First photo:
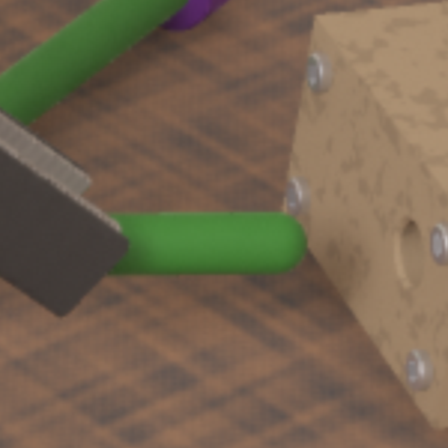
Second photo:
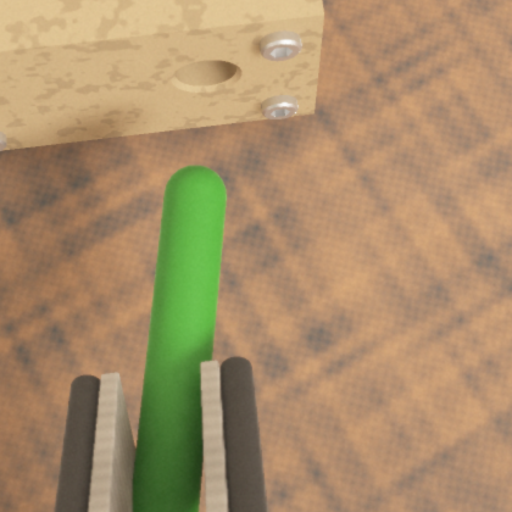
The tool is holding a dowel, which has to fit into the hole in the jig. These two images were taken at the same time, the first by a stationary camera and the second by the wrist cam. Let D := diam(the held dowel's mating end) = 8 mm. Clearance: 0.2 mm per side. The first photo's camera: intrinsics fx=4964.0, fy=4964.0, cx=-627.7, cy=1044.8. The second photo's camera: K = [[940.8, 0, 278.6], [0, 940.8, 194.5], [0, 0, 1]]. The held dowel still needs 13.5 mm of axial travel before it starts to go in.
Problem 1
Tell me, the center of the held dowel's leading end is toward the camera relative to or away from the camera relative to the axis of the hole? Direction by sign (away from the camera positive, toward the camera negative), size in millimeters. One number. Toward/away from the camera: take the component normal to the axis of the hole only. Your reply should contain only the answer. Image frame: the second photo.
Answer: -2
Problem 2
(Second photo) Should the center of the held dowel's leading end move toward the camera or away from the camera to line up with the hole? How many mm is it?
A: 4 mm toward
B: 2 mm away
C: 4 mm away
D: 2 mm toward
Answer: B
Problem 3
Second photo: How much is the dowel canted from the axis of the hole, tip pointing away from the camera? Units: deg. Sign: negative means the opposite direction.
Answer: -1
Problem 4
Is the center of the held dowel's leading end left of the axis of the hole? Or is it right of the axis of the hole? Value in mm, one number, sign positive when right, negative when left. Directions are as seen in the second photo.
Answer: -2
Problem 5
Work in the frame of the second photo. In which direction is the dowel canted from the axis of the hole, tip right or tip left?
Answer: right
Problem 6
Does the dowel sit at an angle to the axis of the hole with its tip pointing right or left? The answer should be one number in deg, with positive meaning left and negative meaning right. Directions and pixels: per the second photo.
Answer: -11
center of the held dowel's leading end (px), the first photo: (306, 242)
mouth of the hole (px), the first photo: (409, 254)
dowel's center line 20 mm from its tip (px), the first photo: (151, 244)
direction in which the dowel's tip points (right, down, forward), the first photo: [1.00, -0.01, 0.04]
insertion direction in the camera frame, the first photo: [0.97, -0.14, 0.19]
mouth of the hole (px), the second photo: (206, 76)
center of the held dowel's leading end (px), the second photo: (198, 167)
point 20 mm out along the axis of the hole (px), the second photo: (223, 216)
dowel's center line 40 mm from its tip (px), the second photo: (166, 491)
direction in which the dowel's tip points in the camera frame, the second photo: [0.07, -0.95, 0.31]
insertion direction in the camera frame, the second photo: [-0.13, -0.94, 0.32]
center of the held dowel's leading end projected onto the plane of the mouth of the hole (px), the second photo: (187, 72)
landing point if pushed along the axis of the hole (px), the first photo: (404, 231)
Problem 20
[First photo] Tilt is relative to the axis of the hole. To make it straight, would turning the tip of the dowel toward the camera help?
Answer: No
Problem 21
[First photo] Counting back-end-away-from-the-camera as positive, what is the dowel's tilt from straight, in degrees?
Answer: 10 degrees
